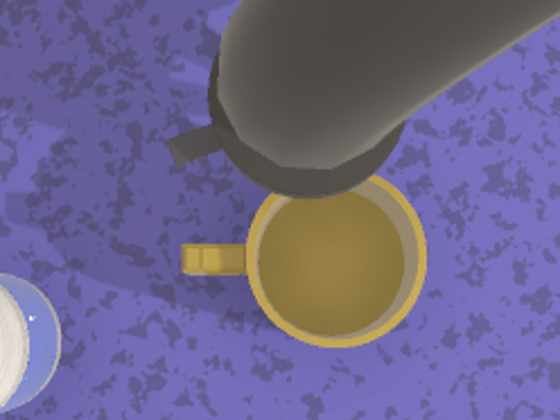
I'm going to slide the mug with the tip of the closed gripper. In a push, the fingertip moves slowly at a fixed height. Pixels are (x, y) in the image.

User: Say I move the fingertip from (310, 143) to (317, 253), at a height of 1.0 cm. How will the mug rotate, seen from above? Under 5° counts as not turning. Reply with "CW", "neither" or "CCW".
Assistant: neither
